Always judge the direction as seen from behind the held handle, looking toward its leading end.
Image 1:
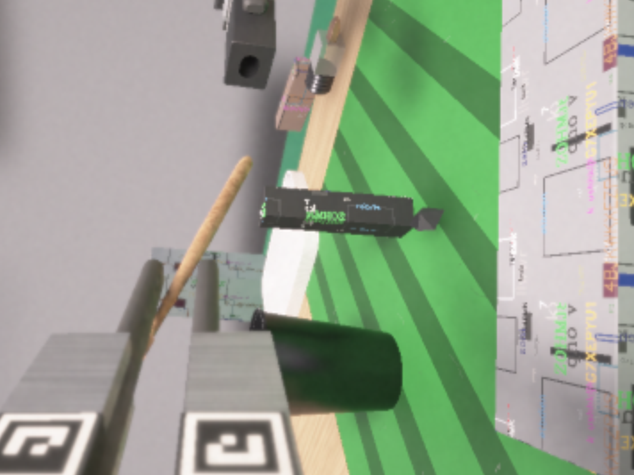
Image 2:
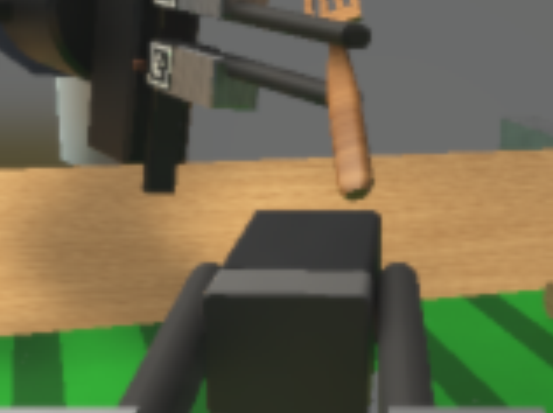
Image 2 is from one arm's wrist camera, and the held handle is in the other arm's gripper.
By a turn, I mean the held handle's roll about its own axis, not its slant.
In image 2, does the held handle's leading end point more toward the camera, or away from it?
toward
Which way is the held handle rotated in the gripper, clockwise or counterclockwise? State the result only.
clockwise
